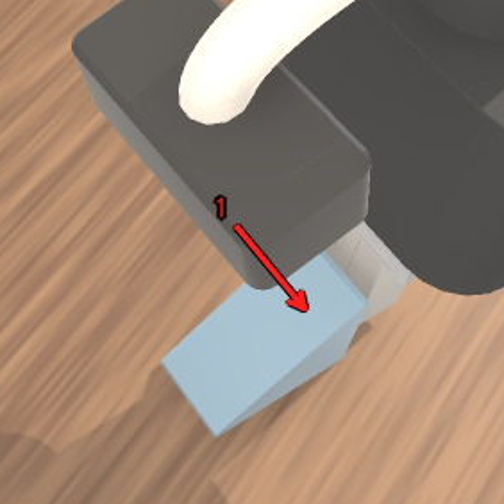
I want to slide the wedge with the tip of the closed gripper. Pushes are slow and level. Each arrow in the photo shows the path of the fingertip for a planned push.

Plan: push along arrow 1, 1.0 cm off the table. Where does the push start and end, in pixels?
From [237, 227] to [304, 308]

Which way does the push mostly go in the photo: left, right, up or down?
down

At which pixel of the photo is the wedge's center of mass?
[275, 331]

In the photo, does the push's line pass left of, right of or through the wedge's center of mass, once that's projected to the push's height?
Right of it

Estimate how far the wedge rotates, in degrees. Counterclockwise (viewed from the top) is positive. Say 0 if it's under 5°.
-28
